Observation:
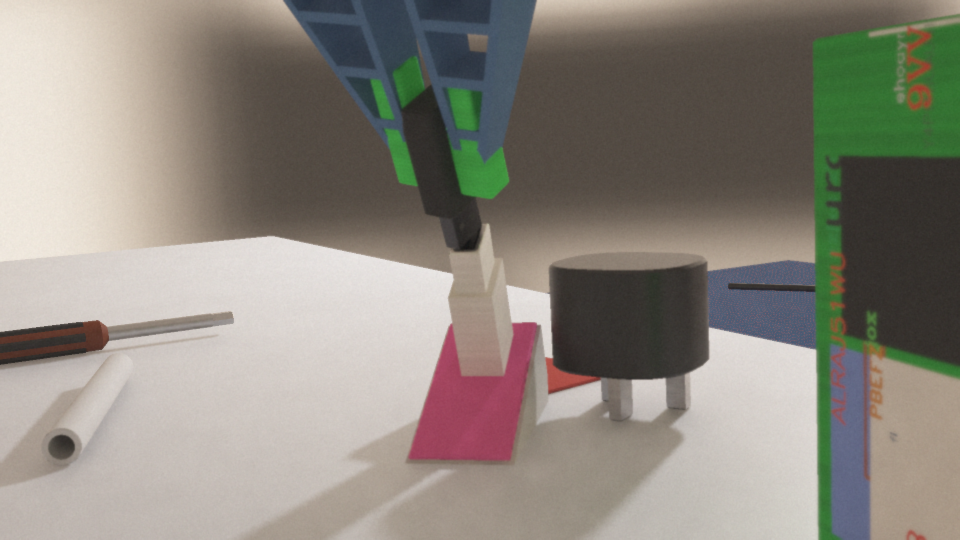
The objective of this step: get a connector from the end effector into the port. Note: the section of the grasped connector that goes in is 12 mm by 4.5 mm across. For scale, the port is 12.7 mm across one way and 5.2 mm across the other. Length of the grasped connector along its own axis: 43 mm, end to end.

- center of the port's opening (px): [469, 238]
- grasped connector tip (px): [464, 236]
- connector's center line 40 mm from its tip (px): [433, 108]
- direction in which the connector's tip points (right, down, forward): [0.19, 0.79, 0.58]
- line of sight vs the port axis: 60°
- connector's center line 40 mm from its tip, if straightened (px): [442, 102]
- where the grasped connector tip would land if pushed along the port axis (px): [465, 238]
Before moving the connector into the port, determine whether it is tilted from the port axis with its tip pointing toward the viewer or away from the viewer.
away
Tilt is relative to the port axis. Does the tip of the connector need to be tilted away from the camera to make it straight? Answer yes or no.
no
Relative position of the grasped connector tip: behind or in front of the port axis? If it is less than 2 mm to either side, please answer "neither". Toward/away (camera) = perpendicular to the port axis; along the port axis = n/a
neither
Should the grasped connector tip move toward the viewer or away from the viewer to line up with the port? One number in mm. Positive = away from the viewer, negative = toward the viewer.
0.0
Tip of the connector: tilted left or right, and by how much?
Right by 4°
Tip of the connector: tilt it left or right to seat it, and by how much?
Left by 4°
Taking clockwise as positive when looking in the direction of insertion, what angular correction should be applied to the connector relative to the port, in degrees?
-24°
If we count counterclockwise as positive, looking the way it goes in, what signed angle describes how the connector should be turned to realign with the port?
24°
